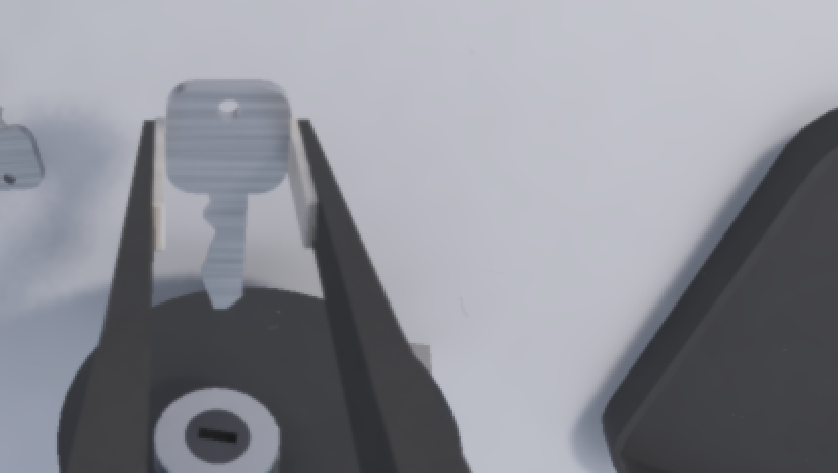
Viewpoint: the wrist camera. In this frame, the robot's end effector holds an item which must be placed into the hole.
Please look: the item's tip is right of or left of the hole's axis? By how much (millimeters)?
right, 0.2 mm
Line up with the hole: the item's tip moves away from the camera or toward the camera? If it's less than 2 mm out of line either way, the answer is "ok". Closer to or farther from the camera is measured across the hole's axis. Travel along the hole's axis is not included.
ok
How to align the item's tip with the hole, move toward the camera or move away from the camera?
toward
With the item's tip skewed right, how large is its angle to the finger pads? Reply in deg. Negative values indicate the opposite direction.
-1
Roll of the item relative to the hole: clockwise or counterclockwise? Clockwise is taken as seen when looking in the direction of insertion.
counterclockwise
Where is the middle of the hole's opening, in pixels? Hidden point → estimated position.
(217, 435)
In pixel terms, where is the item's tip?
(220, 304)
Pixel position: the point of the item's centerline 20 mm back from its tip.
(223, 222)
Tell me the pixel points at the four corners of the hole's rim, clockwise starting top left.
(198, 427), (238, 433), (236, 443), (196, 437)
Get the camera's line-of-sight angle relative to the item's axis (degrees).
48°
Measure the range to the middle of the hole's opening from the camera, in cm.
19.8 cm
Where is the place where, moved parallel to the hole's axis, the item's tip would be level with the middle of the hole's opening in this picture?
(218, 429)
